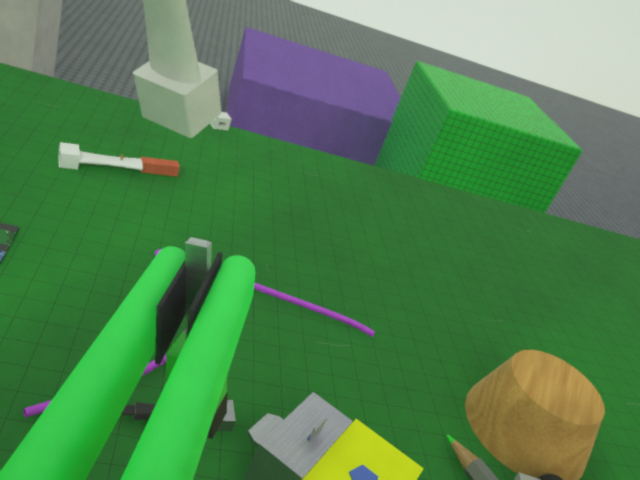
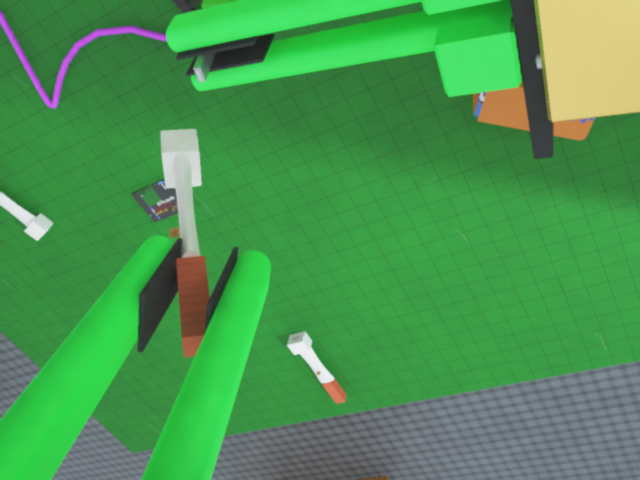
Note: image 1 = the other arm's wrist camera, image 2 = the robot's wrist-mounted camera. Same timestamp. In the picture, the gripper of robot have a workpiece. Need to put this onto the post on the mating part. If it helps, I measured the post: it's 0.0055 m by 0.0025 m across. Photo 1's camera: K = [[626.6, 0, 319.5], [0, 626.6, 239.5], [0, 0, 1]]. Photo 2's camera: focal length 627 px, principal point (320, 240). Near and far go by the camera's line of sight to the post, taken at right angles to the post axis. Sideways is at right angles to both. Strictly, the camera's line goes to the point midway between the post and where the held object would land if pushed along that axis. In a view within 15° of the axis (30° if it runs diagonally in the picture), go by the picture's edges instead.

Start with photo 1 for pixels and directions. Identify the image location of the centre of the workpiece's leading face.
(182, 115)

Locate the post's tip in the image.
(198, 240)

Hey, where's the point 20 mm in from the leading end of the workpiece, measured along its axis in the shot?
(168, 28)

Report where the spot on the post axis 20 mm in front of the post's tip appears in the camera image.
(198, 159)

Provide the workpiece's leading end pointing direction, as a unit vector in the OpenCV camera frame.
[-0.04, 0.67, 0.74]

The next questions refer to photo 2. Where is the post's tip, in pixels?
(199, 76)

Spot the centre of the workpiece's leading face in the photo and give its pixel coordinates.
(180, 147)

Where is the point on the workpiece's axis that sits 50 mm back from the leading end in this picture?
(191, 271)

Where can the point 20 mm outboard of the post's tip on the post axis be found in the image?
(183, 116)

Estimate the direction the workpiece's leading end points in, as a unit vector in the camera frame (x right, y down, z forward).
[-0.21, -0.72, 0.66]

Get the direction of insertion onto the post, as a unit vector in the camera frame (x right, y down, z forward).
[0.12, -0.79, 0.61]

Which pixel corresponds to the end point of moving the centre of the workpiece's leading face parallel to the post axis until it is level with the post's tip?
(202, 85)

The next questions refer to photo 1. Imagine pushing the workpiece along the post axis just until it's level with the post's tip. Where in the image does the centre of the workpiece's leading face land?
(183, 236)

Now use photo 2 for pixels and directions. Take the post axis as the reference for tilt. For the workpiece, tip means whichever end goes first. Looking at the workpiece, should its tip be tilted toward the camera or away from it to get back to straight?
toward

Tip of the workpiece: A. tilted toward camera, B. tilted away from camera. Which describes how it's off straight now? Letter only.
B

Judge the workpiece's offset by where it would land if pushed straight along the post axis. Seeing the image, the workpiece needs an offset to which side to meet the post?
The left

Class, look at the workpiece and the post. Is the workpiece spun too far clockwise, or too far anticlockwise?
clockwise

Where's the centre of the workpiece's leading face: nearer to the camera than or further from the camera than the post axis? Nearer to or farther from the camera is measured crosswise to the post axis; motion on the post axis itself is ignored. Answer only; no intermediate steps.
further

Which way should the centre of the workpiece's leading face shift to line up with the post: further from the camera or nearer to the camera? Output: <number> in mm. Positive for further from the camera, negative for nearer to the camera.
-3.3

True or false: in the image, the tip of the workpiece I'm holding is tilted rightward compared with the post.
False

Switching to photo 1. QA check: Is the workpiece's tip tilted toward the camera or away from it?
The tip is tilted 18° away from the camera.

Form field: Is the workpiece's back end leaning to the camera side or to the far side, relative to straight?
The back end leans 18° to the camera side.
